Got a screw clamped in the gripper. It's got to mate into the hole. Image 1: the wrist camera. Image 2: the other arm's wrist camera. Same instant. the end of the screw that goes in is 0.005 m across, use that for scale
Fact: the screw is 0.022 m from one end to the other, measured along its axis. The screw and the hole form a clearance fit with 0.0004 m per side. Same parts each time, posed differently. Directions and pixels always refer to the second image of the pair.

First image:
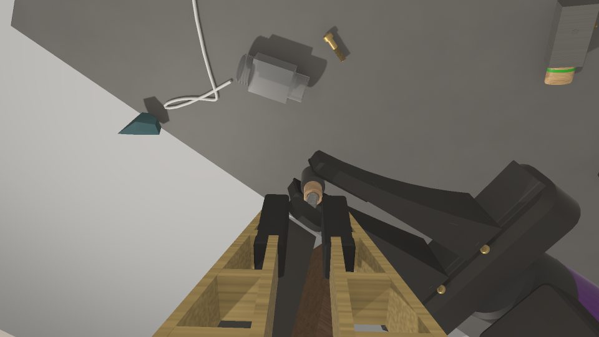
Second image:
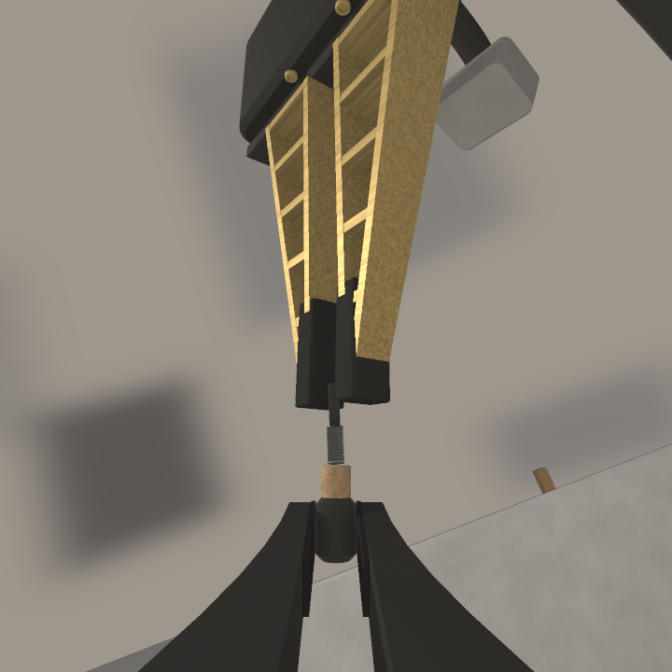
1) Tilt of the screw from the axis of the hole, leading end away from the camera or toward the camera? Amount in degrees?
toward, 9°

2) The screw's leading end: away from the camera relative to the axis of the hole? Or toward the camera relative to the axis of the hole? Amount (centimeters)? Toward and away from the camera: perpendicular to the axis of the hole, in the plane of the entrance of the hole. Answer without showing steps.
0.0 cm

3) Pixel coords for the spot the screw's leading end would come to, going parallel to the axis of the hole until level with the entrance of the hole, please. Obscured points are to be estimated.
(336, 465)

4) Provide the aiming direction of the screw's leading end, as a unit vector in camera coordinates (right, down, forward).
[0.04, 0.92, -0.40]

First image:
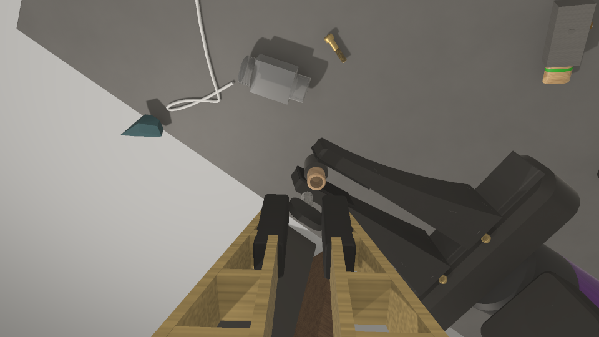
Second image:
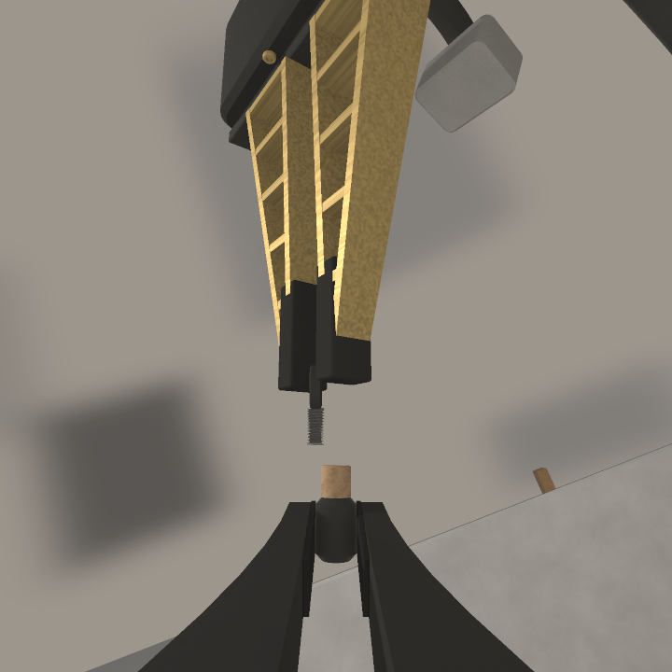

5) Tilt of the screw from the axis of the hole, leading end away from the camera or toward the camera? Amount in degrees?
0°

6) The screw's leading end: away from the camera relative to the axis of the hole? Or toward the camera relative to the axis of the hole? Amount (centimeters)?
away, 0.1 cm

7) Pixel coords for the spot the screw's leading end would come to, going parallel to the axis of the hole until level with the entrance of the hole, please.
(315, 465)

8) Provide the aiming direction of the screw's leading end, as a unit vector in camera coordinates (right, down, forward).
[0.00, 0.97, -0.24]

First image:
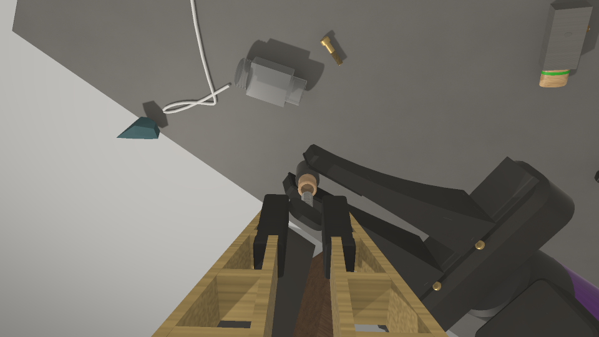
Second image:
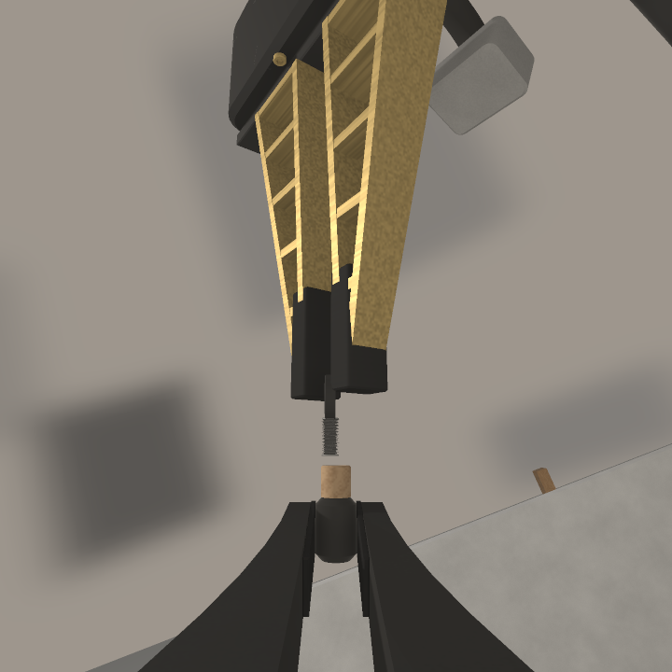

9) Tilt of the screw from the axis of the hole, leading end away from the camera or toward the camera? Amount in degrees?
0°

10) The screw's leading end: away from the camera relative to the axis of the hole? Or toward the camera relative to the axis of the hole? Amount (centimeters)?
toward, 0.1 cm

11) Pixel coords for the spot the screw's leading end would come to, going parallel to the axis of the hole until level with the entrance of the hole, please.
(330, 465)

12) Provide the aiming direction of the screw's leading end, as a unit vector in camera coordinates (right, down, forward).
[0.00, 0.97, -0.24]

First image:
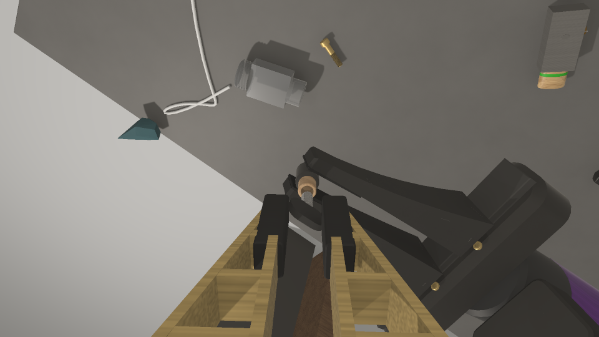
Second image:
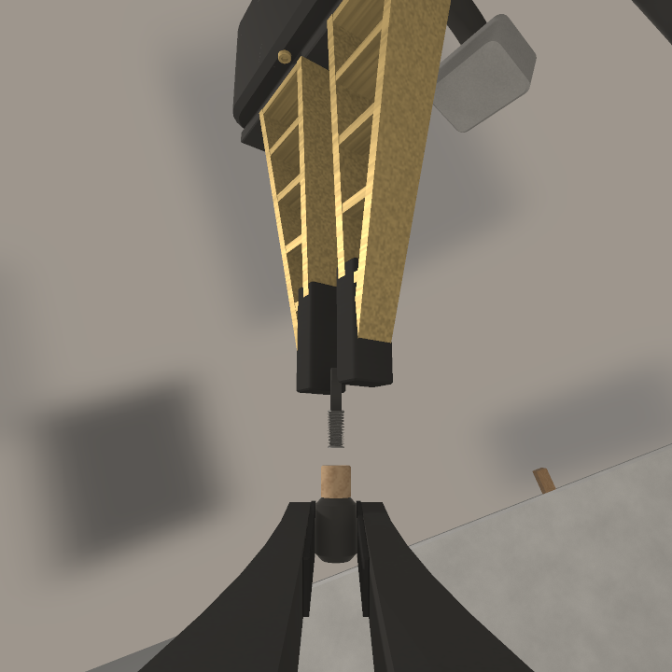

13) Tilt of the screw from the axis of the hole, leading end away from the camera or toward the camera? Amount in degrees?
0°

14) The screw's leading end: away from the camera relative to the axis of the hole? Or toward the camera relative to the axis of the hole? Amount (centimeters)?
0.0 cm

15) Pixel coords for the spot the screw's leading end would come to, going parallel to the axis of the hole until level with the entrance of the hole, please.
(335, 465)

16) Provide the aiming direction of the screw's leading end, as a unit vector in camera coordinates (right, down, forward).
[0.00, 0.97, -0.24]

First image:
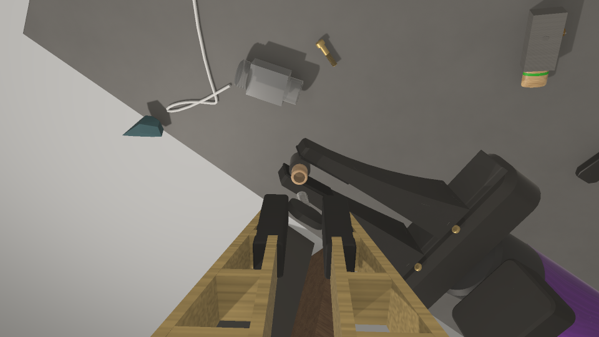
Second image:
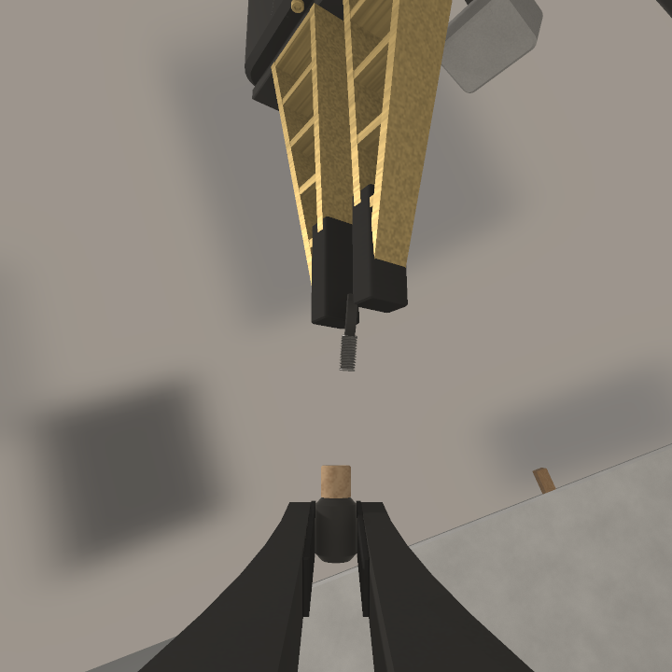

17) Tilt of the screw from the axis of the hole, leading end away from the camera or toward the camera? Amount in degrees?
away, 7°

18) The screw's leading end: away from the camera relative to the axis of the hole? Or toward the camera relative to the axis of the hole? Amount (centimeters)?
0.0 cm

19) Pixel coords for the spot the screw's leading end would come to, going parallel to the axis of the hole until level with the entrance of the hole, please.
(347, 465)

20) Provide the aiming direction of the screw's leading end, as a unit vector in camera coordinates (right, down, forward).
[-0.08, 0.99, -0.13]

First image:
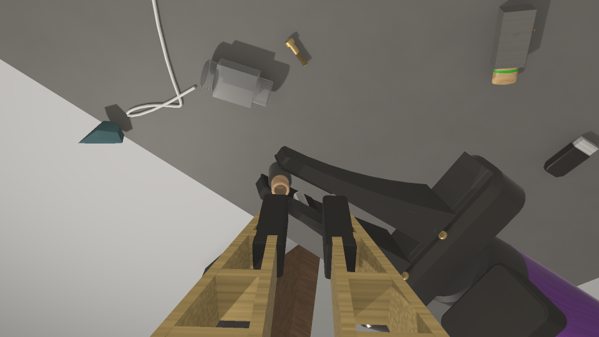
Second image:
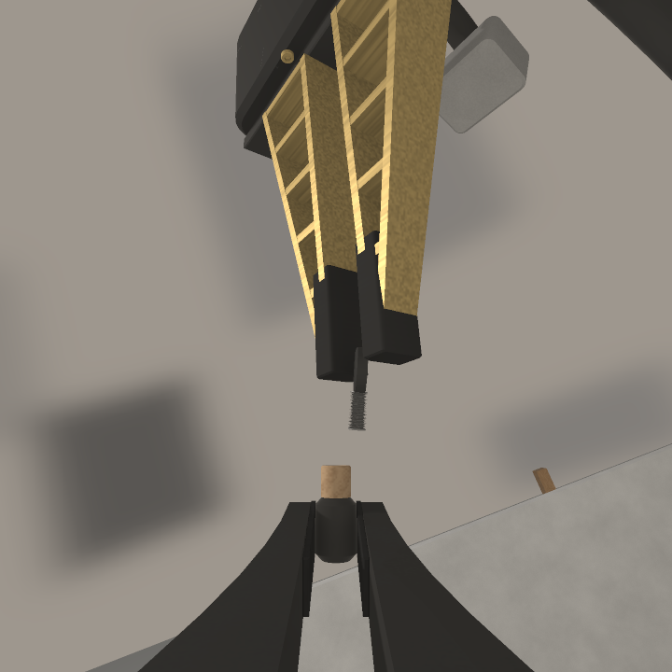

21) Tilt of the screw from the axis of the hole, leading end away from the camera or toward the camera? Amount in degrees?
away, 6°

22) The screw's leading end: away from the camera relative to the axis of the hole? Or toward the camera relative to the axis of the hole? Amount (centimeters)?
toward, 0.5 cm

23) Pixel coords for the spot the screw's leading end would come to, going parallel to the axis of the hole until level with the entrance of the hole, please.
(357, 466)

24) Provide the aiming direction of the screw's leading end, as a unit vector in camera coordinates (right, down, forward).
[-0.07, 0.99, -0.14]
